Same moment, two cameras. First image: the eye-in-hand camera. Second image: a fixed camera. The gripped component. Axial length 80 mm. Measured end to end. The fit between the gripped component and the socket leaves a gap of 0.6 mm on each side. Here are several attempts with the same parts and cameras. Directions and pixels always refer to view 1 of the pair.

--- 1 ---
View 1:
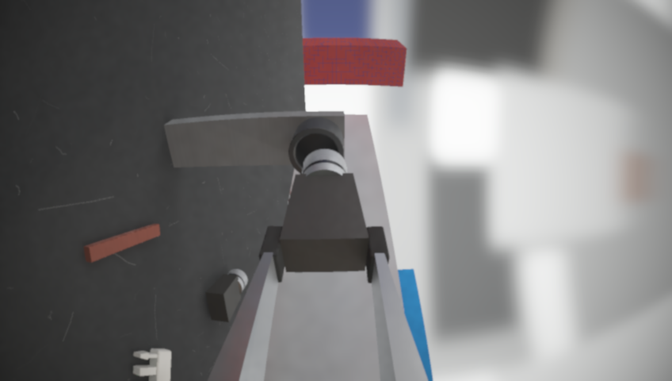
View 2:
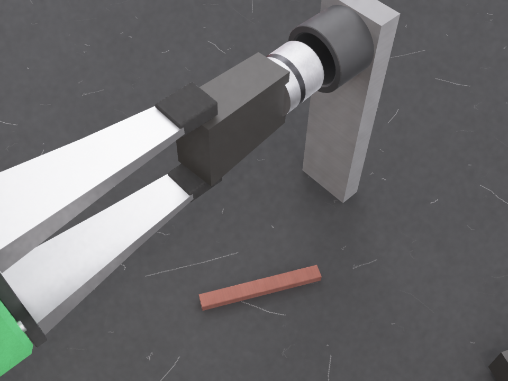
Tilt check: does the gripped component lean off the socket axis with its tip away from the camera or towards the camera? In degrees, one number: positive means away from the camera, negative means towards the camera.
-4

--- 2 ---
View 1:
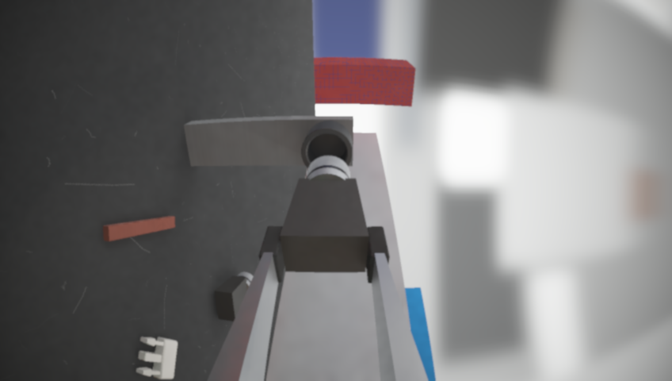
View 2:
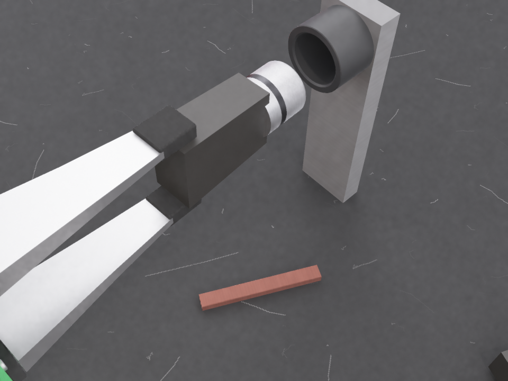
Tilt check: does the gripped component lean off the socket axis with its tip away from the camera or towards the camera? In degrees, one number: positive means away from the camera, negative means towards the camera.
-4

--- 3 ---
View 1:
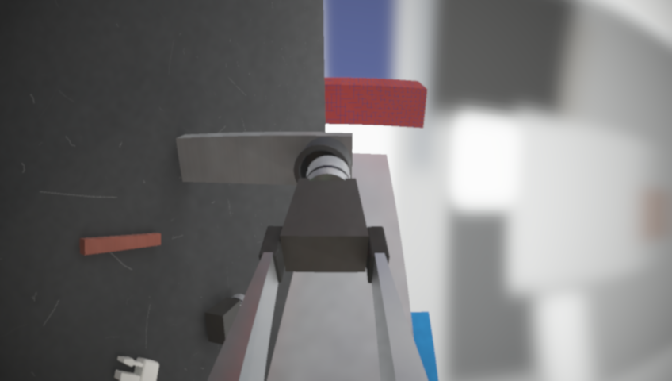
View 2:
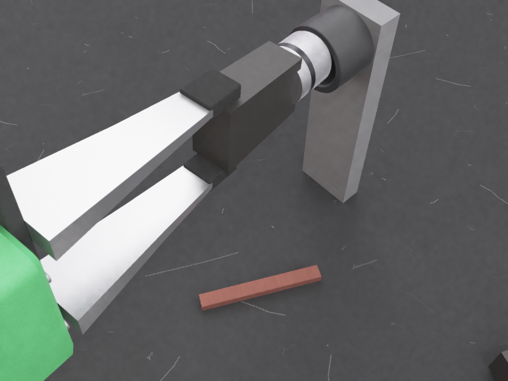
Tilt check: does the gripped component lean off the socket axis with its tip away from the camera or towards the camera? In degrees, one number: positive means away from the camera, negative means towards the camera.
-6

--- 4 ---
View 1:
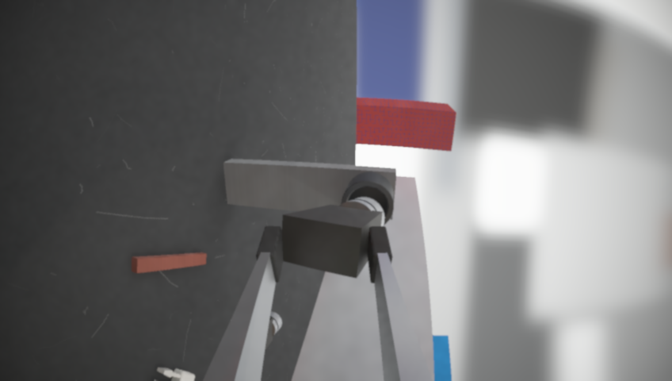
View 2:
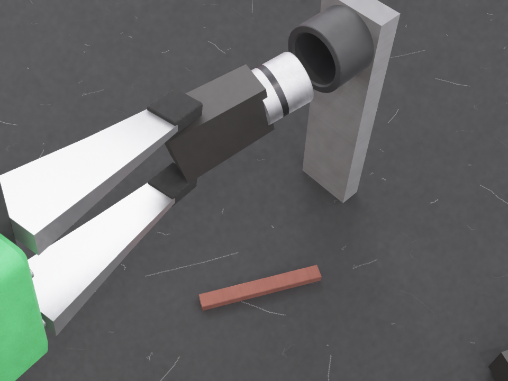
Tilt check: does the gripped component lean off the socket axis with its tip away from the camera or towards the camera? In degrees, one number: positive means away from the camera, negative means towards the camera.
12

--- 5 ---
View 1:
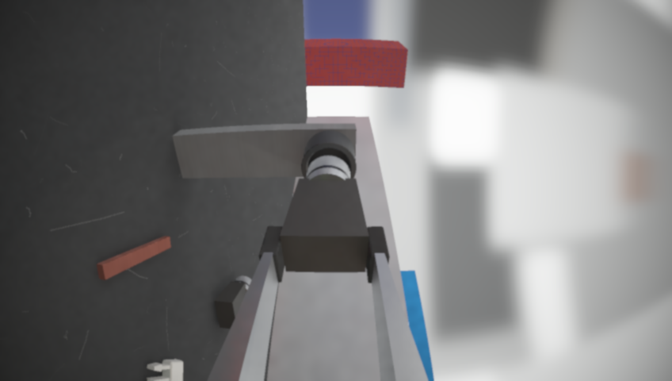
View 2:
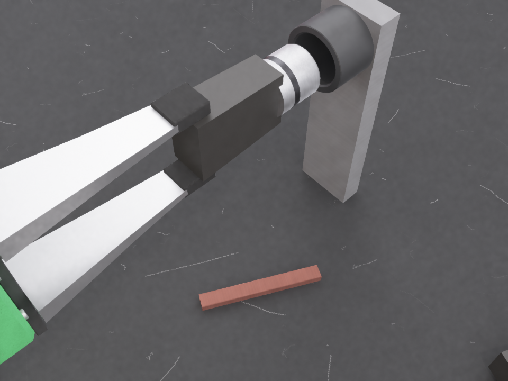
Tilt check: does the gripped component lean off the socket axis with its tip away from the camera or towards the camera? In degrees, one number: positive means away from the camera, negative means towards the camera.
0
